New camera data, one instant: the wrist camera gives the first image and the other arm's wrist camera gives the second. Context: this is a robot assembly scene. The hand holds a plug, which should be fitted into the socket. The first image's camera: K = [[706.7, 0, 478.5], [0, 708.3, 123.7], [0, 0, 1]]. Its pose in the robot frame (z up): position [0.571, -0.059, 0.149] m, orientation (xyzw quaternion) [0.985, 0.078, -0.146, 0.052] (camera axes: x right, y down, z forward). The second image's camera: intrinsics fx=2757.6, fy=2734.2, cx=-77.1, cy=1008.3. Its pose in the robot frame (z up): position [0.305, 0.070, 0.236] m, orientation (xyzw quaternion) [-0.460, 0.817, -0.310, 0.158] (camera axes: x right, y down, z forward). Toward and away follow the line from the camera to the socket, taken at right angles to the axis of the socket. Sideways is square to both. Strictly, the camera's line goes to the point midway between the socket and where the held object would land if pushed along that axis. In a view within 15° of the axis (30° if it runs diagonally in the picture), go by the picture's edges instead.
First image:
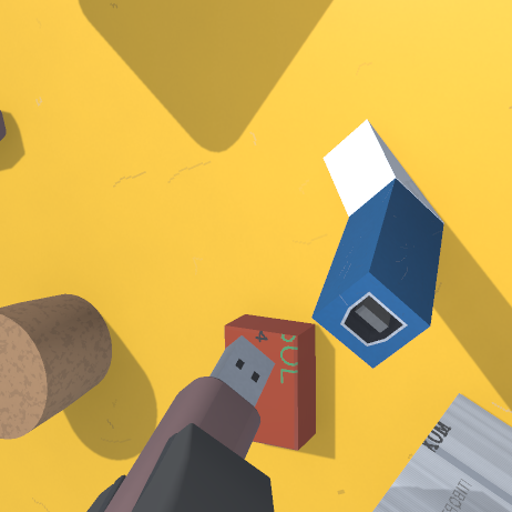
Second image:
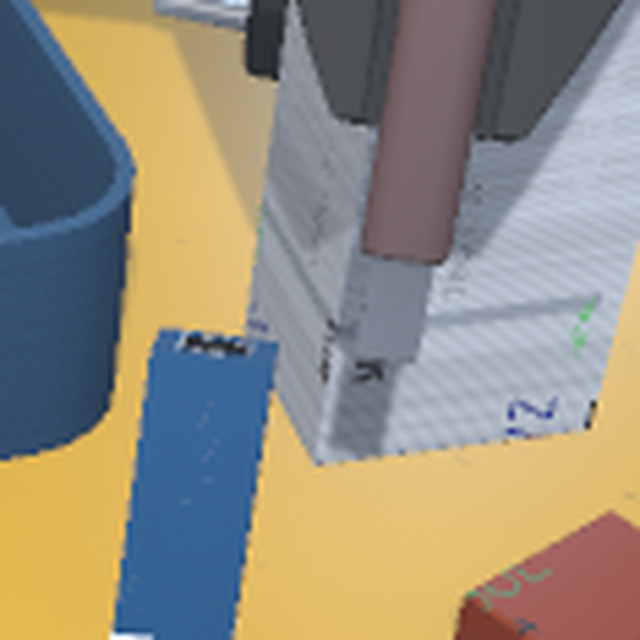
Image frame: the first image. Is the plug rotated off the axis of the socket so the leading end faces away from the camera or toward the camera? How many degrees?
Away, 1°

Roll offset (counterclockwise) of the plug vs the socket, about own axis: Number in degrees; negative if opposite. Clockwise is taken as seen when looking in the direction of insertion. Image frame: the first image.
0

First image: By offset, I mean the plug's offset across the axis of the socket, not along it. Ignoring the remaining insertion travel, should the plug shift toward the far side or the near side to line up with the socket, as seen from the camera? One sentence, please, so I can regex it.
It should shift toward the near side.

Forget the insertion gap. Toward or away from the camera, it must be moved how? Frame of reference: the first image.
Toward the camera
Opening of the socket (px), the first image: (371, 321)
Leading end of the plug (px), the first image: (245, 359)
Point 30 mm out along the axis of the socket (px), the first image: (336, 459)
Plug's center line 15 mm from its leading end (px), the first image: (212, 422)
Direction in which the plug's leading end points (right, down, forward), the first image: [0.05, -0.37, 0.93]
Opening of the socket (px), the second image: (216, 346)
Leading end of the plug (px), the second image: (386, 353)
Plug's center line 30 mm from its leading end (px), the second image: (432, 90)
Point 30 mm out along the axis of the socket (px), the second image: (253, 92)
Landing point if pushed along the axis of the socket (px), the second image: (380, 386)
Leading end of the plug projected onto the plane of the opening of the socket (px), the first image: (252, 344)
